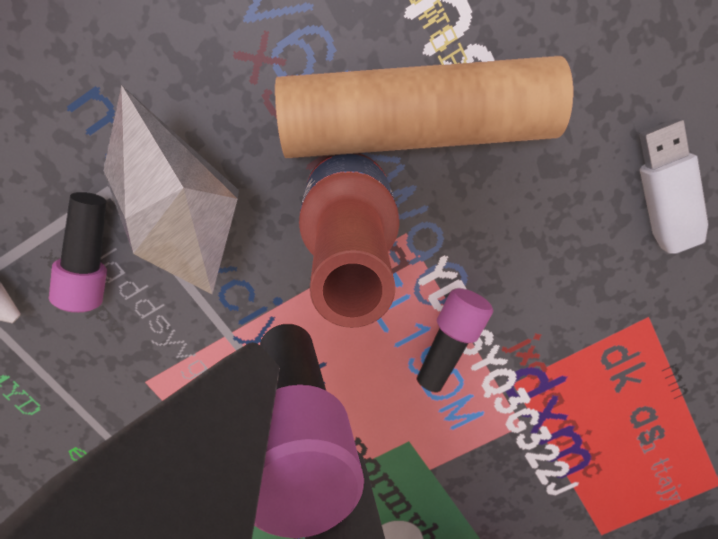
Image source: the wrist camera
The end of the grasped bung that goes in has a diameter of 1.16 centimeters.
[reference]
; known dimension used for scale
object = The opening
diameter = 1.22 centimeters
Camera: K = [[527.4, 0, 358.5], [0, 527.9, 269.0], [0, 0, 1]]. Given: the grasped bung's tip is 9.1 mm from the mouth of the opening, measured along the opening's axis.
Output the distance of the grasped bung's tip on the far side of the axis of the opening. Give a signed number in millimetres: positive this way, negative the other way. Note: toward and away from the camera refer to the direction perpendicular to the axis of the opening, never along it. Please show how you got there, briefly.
Tip at [286, 347], opening at [352, 291]
Gap along the axis ≈ 9.1 mm
Pushed straight in, it lands at [290, 324]
Its miss has a component of 37.2 px further from the camera
Scale that way ≈ 4.3 px/mm
Offset = 37.2 / 4.3 = 8.7 mm
=> 8.7
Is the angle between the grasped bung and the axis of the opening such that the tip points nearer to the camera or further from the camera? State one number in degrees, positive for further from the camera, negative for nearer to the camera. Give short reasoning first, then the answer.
If it were straight, the grasped bung would be seen about 32° from end-on
It's seen about 30° from end-on
Its rear end leans 32 - 30 = 2° nearer to the camera, so its tip points further from the camera
=> 2
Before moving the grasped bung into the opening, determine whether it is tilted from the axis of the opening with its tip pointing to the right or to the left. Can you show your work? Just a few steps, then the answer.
Tip at [286, 347]
30 mm back along its center line: [298, 453]
If it were straight, that would be at [266, 460]
The difference has a component of 31.3 px to the right
At about 7.12 px/mm, that's 31.3 / 7.12 = 4.4 mm
Its rear end leans asin(4.4 / 30) = 8° that way, so its tip points to the left
=> left
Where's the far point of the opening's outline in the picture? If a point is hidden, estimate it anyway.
[350, 317]
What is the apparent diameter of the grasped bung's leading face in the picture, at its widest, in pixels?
54 px
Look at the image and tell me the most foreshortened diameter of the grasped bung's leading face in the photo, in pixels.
46 px
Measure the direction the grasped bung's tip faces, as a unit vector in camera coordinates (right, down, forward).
[-0.18, -0.37, 0.91]
